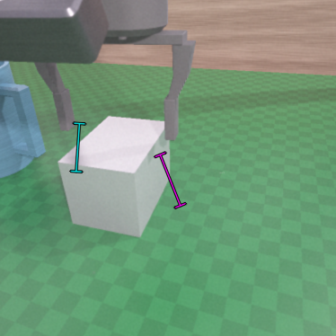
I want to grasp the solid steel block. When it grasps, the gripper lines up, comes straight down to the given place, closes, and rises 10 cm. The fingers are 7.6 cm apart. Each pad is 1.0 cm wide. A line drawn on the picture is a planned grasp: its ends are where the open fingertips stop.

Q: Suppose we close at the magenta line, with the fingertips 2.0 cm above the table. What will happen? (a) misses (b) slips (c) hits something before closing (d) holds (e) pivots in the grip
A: b
